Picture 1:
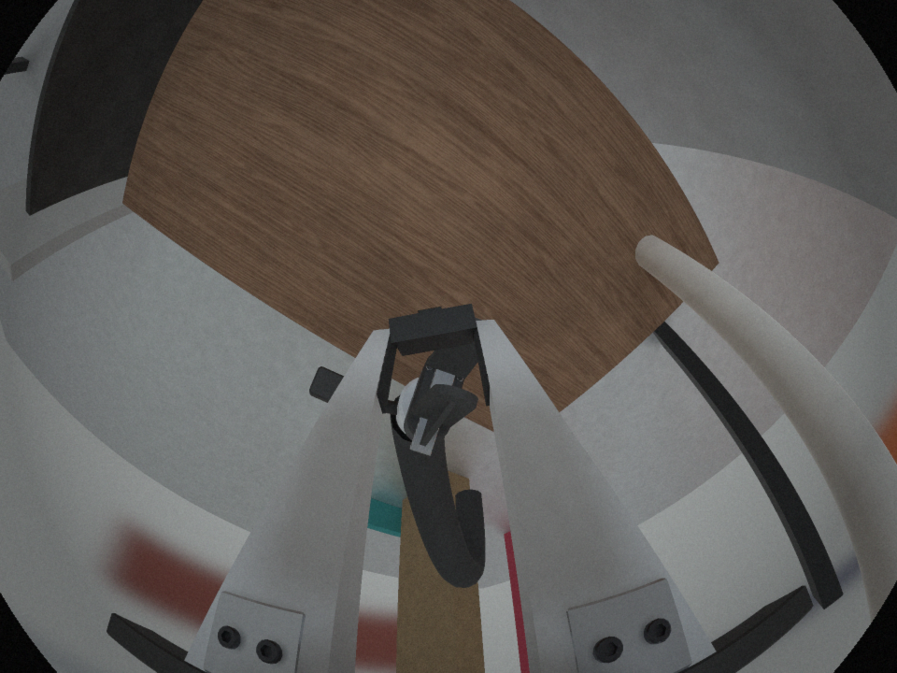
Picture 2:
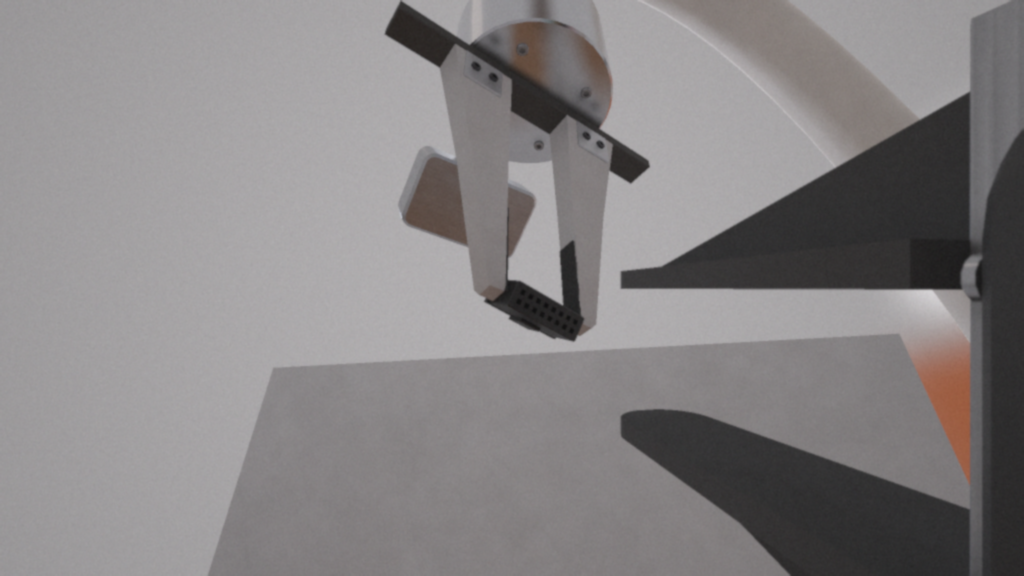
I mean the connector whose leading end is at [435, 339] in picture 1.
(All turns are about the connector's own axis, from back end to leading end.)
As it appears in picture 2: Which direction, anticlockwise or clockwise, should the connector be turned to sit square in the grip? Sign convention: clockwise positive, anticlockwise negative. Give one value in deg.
-6
